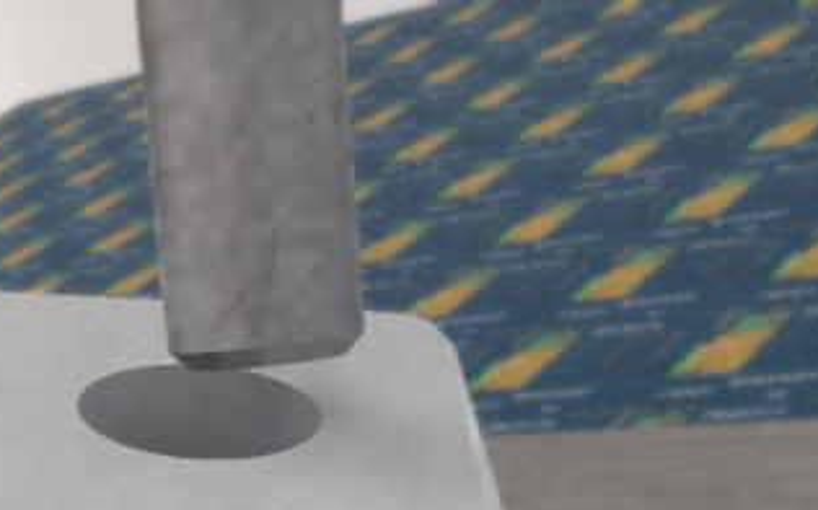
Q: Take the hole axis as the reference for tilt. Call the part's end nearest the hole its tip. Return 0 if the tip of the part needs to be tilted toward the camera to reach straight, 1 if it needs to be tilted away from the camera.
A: 1
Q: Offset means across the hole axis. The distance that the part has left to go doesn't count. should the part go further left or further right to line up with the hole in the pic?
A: further left
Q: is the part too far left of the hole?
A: no
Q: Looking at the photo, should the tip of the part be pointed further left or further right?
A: It should be pointed further left.
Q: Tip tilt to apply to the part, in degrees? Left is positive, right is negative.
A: +10°
